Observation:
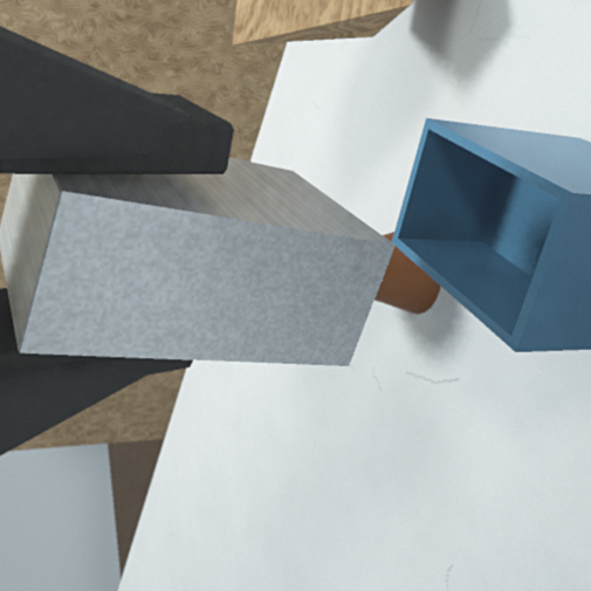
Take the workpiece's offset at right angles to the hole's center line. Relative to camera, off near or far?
Far
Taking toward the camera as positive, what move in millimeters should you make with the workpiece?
2.8 mm
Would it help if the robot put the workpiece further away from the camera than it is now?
No
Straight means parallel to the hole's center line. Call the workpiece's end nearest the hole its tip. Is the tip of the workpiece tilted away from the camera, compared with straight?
Yes
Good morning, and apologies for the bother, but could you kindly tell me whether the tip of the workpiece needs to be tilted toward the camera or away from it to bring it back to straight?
Toward
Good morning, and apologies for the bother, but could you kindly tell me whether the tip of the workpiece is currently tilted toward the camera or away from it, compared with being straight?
Away
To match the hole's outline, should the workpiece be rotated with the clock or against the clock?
with
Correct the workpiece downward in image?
No
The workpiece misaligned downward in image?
Yes
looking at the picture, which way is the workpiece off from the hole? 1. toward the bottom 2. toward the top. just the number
1
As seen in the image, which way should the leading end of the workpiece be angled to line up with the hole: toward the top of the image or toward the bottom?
top
